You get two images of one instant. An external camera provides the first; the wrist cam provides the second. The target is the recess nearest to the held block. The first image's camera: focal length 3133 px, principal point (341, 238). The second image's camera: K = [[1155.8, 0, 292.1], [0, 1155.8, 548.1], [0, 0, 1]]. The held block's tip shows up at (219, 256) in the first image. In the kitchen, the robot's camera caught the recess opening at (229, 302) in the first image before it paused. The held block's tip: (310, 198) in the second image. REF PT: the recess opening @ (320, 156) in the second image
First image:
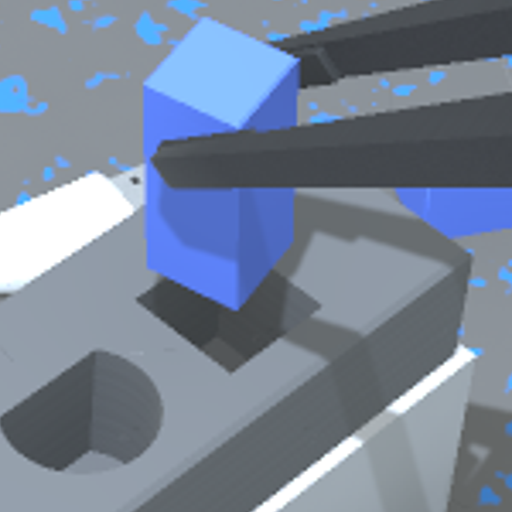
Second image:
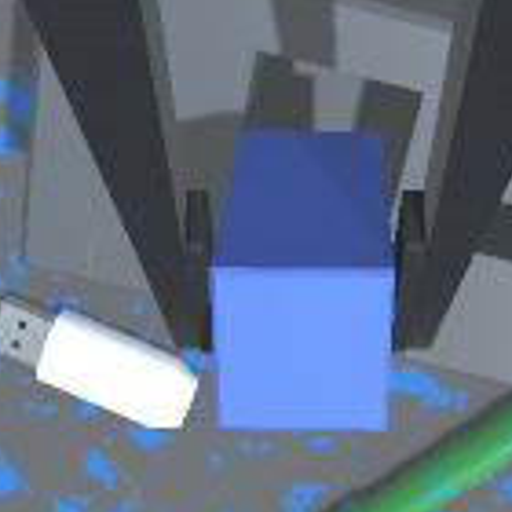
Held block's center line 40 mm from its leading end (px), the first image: (221, 95)
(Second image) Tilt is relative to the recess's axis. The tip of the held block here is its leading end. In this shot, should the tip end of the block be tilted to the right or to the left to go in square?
It should be tilted to the right.
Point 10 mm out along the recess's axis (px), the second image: (313, 178)
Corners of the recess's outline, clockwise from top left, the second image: (256, 49), (424, 92), (380, 254), (225, 215)
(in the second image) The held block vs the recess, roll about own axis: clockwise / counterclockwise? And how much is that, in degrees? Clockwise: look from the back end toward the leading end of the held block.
Counterclockwise, 12°
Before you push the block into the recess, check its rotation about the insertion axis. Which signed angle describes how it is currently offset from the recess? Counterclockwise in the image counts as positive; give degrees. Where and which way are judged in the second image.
+12°
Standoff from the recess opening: 9.3 mm
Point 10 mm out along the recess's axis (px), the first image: (233, 263)
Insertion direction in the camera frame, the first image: [-0.10, 0.69, 0.71]
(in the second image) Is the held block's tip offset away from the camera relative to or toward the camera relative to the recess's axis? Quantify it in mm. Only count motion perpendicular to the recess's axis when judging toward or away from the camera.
Away, 2.9 mm
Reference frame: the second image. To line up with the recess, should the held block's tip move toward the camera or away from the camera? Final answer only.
Toward
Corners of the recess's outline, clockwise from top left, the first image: (134, 299), (227, 234), (323, 306), (230, 374)
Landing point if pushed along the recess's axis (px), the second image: (317, 177)
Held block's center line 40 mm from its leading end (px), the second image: (303, 328)
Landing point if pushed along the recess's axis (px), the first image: (216, 294)
